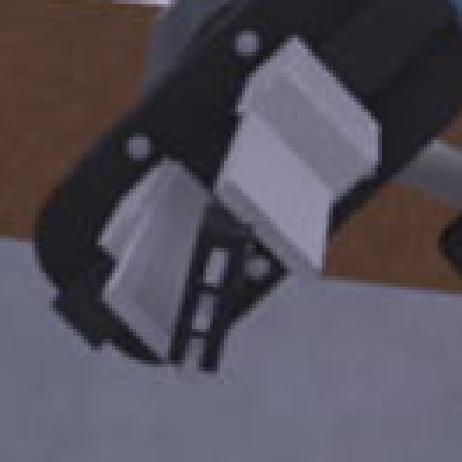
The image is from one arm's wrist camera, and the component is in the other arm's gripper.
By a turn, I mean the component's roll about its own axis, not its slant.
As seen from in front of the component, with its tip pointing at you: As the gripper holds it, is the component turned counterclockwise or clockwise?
counterclockwise

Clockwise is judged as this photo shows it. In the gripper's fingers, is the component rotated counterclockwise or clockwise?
counterclockwise

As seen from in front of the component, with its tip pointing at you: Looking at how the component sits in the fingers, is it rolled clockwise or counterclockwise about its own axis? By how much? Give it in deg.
32° counterclockwise

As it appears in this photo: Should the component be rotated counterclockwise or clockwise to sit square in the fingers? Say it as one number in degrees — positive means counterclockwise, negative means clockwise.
-32
